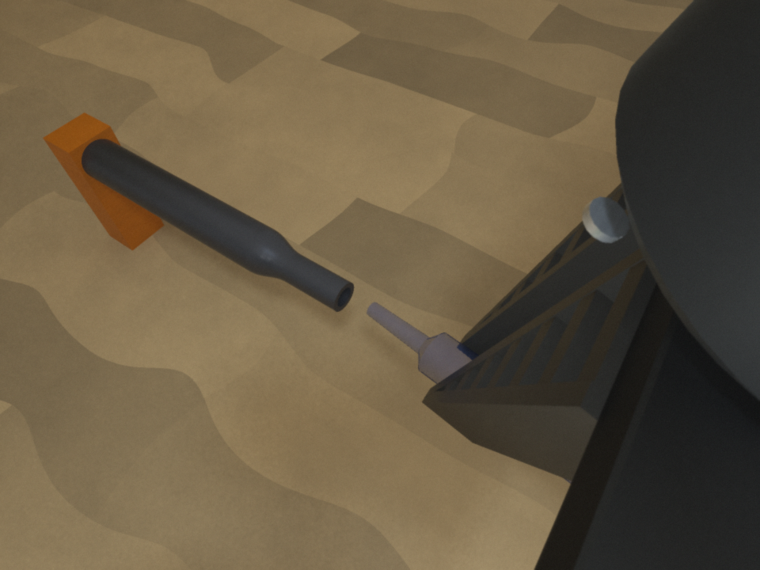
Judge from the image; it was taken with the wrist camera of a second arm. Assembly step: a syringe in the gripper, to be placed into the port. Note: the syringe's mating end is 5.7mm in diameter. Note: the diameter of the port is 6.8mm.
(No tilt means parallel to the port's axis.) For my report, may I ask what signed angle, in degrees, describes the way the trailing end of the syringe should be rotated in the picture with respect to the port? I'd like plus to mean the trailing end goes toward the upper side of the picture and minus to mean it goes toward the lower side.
+5°

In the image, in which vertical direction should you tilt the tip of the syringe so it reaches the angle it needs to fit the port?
Down

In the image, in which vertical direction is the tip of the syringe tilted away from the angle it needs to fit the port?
Up

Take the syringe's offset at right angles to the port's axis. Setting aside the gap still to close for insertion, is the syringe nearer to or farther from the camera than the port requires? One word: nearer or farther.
nearer

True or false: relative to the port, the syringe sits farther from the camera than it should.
False

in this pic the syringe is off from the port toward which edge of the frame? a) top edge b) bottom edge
a

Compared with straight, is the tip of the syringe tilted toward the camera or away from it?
The tip is tilted 5° away from the camera.
